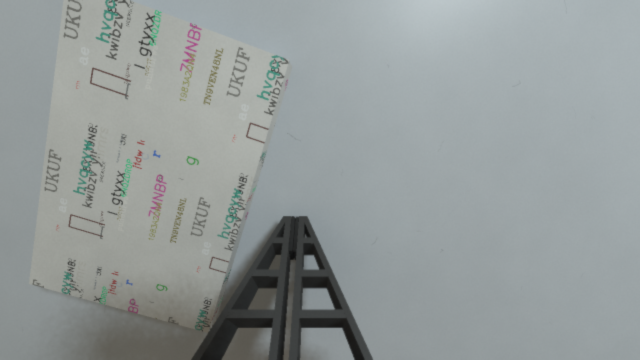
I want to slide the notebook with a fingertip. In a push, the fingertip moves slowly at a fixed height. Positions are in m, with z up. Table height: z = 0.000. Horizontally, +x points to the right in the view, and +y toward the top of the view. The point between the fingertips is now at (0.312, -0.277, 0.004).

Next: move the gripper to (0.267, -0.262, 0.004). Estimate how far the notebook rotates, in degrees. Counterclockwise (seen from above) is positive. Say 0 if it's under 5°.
0

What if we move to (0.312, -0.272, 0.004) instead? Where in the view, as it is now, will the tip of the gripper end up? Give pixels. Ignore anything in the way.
(295, 212)

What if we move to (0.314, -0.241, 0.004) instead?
(299, 150)

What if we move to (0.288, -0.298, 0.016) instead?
(243, 271)

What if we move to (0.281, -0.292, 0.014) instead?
(229, 258)

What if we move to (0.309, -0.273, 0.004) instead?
(289, 214)
